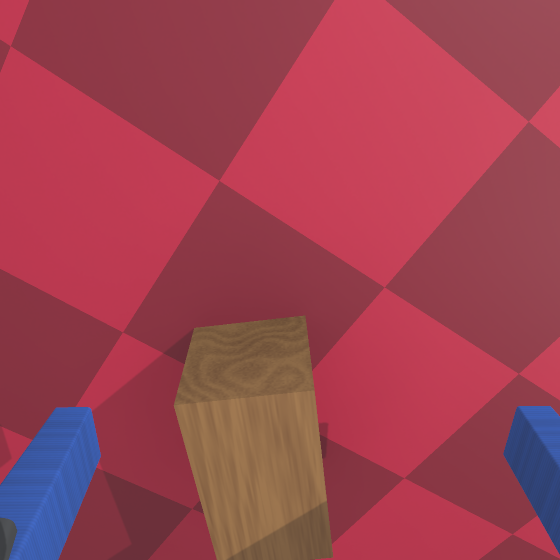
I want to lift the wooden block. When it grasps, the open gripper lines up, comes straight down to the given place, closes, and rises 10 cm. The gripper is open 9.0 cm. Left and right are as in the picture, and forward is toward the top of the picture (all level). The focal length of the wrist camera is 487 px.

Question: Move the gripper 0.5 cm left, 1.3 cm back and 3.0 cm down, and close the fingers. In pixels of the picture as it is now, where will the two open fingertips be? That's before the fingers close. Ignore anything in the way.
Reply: (121, 390) and (438, 389)

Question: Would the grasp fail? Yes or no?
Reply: No

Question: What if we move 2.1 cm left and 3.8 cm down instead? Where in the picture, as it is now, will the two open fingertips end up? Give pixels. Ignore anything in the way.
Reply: (63, 338) and (378, 338)

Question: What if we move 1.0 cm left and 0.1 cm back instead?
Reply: (52, 437) and (465, 435)

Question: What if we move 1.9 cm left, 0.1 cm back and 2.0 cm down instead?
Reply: (47, 381) and (403, 380)

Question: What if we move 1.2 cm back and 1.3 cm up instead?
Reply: (84, 525) and (526, 521)
